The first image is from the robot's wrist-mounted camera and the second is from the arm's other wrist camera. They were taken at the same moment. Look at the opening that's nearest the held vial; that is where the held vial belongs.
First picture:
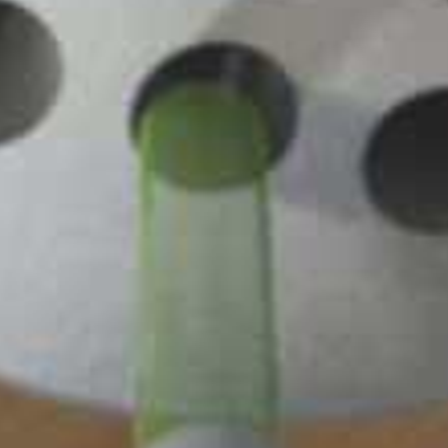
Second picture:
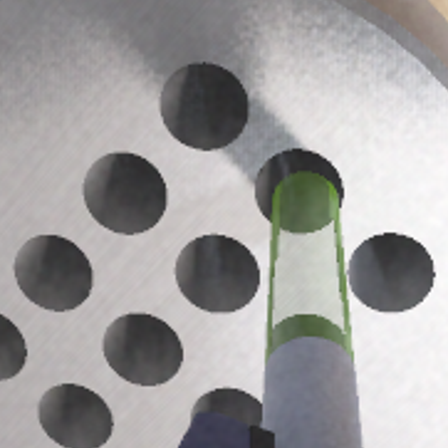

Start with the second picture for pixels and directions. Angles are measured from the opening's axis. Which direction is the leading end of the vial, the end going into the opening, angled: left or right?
left
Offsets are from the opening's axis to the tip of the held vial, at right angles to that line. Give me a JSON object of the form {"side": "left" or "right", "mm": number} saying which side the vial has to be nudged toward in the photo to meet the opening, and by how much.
{"side": "left", "mm": 1.0}
